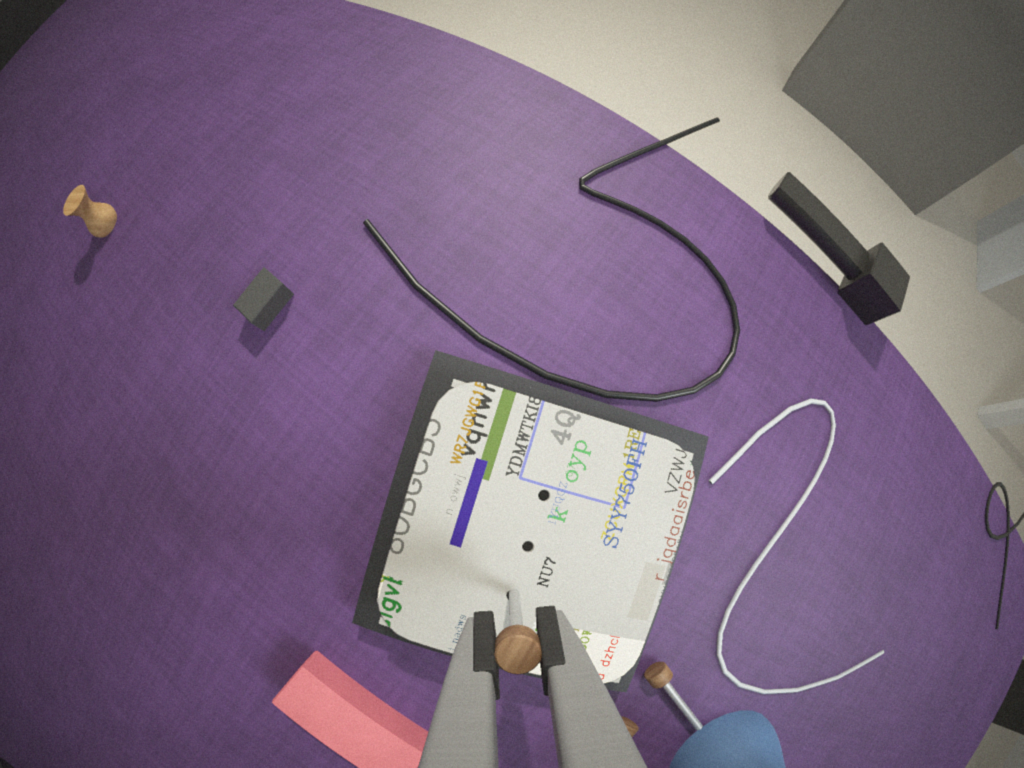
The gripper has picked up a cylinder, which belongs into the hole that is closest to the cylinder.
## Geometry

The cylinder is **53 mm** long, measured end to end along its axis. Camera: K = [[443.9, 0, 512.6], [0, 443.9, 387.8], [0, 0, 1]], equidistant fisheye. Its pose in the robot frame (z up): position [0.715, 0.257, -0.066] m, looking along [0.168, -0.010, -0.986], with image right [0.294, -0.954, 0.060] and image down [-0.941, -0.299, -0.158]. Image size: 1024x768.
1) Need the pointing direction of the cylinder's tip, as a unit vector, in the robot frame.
[0.04, -0.03, -1.00]
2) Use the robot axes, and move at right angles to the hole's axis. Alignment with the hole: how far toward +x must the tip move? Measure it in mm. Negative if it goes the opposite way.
-1.7
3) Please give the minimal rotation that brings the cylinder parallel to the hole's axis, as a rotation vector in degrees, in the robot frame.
[2, 2, 0]
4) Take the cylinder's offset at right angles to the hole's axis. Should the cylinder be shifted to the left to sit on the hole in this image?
Yes
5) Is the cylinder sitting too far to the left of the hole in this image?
No
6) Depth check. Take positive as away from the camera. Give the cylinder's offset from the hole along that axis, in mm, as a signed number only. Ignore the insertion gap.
-1.4
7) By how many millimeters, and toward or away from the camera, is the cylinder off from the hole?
1.4 mm toward the camera.
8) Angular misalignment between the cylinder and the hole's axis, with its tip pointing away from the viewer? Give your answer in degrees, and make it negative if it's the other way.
-1
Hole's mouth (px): (511, 596)
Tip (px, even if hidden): (514, 593)
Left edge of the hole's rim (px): (506, 597)
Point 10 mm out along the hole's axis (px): (513, 604)
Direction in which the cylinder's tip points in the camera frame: [-0.02, 0.13, 0.99]
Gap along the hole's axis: 1.7 mm
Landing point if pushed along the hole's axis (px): (514, 592)
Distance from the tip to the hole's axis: 1.8 mm
